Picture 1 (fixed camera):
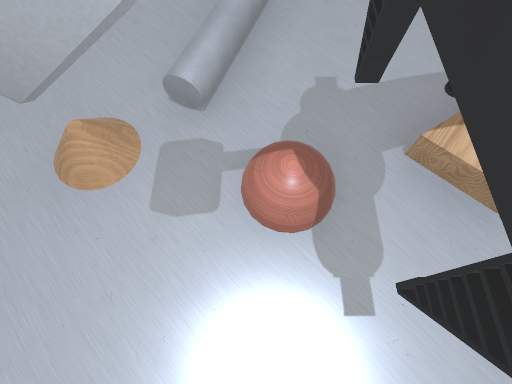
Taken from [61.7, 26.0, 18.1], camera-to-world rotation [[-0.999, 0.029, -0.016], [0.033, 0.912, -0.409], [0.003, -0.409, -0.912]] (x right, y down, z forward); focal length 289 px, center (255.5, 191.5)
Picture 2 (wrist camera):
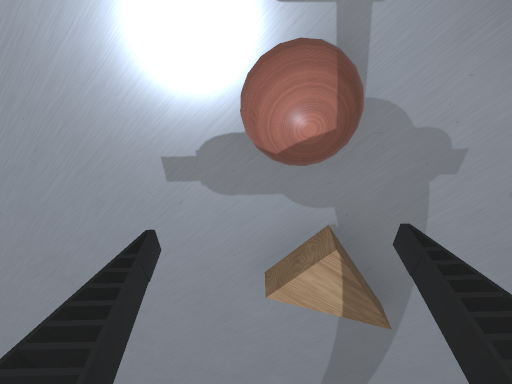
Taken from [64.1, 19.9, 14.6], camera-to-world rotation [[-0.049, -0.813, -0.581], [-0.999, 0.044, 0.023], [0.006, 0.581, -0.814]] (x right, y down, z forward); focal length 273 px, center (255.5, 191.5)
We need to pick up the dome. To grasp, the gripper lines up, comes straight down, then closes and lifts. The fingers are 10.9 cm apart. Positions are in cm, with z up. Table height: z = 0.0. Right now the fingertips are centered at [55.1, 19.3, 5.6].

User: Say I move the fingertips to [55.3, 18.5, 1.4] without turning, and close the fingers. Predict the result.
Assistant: The fingers miss it, and close on air.

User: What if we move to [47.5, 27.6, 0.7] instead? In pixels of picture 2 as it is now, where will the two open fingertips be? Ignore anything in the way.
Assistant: [96, 268] and [236, 264]
